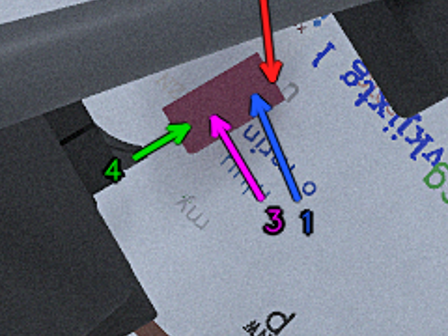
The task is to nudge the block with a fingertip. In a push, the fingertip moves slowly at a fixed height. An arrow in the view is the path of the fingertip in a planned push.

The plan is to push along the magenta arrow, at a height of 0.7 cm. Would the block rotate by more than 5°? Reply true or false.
true

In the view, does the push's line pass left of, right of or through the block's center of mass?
Left of it

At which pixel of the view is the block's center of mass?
(225, 104)

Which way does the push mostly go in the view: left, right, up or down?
up

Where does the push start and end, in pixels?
From (261, 198) to (213, 118)
